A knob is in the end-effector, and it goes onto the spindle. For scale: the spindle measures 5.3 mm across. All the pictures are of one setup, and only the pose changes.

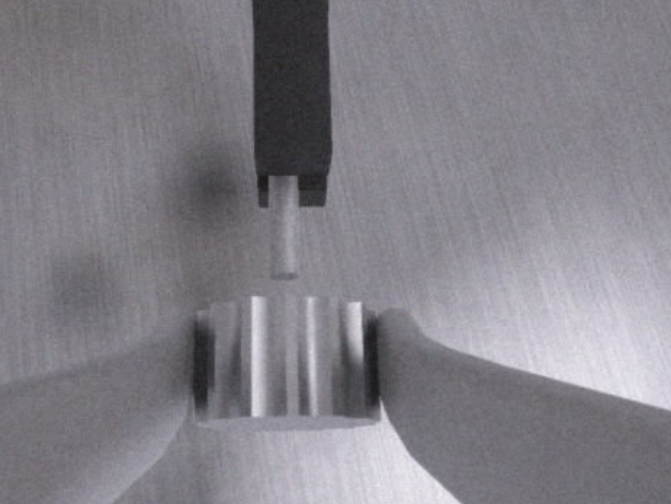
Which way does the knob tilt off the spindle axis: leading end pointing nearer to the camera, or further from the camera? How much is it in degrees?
0°
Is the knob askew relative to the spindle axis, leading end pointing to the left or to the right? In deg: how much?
0°
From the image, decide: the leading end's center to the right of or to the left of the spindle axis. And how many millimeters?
0 mm
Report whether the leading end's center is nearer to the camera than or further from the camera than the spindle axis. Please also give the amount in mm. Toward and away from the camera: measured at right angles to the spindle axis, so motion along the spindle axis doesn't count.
0 mm
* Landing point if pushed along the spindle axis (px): (284, 276)

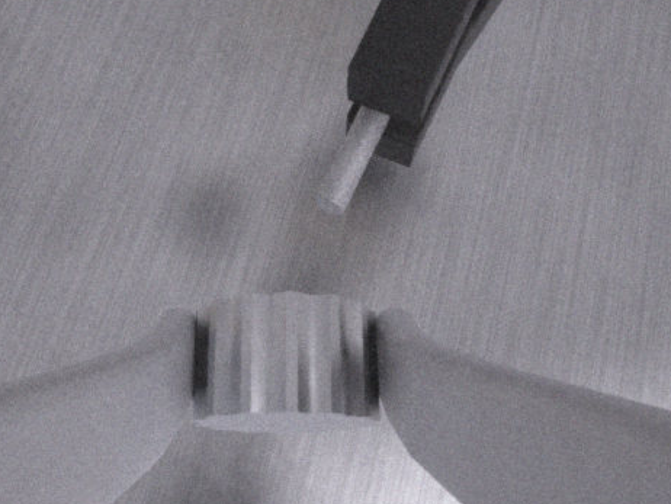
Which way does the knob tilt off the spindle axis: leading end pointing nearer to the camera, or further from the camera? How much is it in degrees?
5° further
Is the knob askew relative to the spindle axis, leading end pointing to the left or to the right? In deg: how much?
25° left
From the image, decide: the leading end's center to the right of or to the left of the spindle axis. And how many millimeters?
2 mm right
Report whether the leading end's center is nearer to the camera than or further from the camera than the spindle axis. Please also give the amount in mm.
11 mm further
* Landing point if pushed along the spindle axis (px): (328, 228)

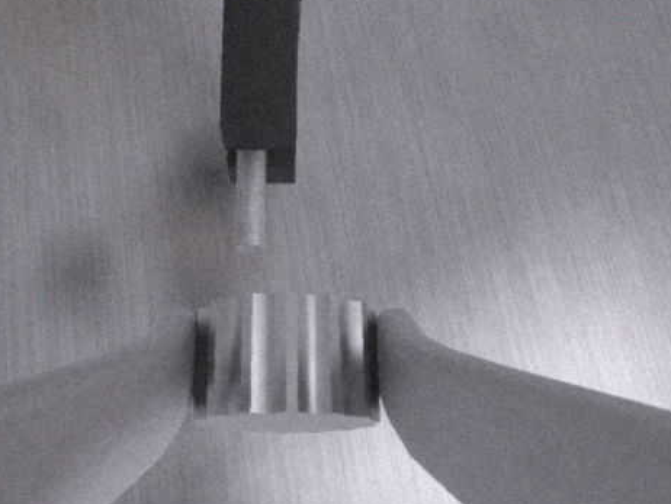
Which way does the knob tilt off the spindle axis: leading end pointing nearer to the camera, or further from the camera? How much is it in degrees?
2° further
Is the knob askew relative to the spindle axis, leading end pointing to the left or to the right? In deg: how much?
1° left
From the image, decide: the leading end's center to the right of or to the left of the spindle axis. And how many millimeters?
7 mm right
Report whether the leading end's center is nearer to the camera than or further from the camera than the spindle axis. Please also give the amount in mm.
1 mm nearer
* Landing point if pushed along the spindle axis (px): (286, 248)

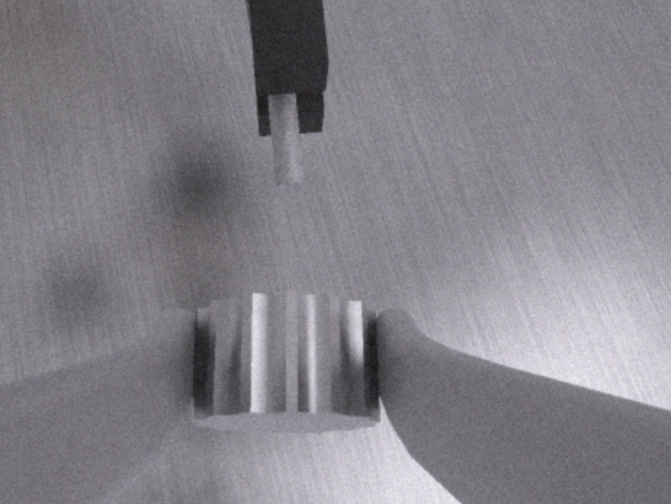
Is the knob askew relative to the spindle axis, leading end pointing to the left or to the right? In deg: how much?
5° right
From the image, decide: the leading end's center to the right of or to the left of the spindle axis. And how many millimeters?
3 mm left
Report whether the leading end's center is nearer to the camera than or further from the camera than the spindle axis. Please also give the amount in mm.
1 mm further
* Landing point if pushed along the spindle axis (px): (275, 191)

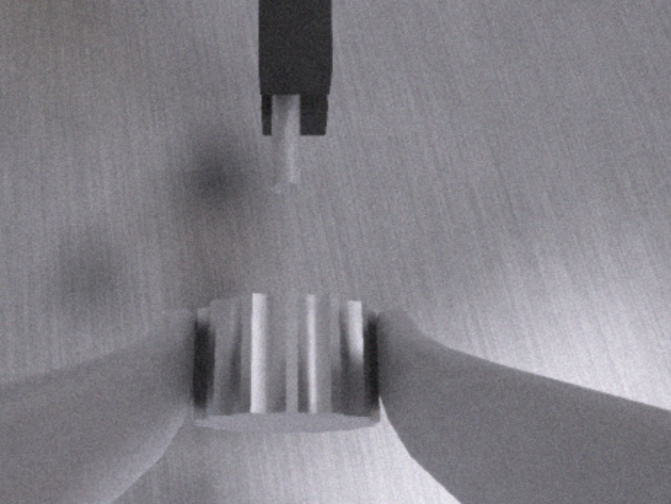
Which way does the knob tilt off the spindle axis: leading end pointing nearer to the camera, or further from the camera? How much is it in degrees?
0°
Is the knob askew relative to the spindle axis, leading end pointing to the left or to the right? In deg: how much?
0°
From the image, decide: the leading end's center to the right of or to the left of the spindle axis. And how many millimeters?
0 mm
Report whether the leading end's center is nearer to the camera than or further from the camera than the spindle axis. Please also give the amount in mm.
0 mm
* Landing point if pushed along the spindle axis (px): (285, 188)
